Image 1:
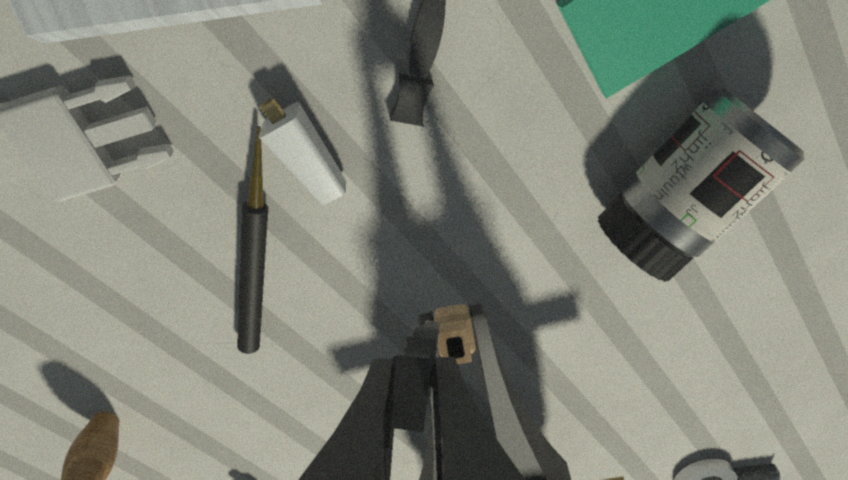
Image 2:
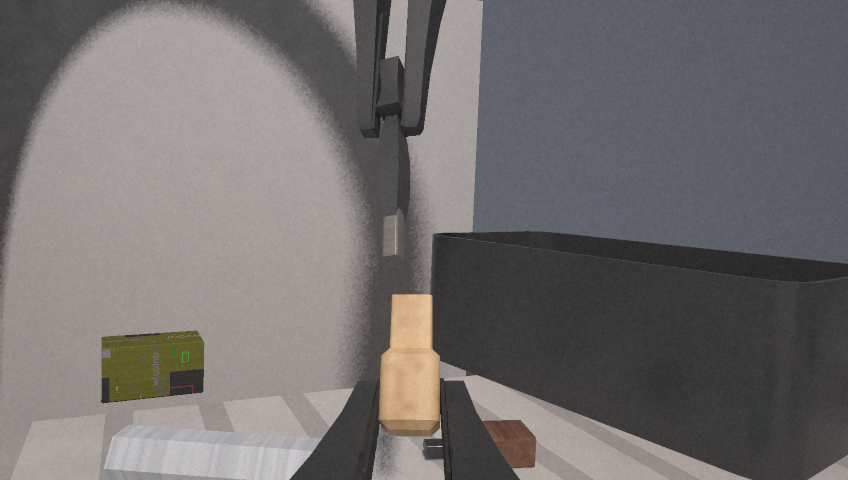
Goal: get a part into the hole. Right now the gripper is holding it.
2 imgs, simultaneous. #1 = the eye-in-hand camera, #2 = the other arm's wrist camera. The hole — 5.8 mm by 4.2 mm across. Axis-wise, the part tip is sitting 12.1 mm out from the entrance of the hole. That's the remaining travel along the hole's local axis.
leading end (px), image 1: [431, 331]
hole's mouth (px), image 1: [455, 347]
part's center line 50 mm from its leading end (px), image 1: [412, 387]
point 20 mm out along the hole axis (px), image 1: [457, 373]
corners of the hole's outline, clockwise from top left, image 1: [445, 338], [461, 336], [465, 357], [449, 359]
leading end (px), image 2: [393, 260]
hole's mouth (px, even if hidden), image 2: [412, 302]
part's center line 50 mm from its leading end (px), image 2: [395, 84]
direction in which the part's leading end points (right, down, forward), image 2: [0.01, 0.86, -0.50]
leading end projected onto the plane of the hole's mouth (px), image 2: [391, 315]
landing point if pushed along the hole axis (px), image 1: [432, 318]
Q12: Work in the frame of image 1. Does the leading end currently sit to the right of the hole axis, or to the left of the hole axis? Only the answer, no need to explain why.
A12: left
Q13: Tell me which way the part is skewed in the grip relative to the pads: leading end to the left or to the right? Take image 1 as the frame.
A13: right
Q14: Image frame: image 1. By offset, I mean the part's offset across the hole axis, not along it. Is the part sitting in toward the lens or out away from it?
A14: in
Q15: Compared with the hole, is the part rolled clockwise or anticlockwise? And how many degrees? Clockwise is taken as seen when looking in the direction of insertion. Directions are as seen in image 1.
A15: clockwise, 15°
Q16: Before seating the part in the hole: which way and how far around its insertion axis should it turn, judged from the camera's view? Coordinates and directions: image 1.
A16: counterclockwise 15°
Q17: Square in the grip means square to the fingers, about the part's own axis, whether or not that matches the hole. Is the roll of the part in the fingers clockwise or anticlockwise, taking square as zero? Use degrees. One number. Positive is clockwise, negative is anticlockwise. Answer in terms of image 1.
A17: +8
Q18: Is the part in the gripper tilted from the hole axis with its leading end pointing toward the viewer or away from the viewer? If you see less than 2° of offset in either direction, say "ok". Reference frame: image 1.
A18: away
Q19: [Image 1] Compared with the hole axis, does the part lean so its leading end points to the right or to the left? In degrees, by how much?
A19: right, 3°
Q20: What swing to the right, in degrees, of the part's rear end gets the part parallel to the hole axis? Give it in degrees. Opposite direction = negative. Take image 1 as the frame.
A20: +3
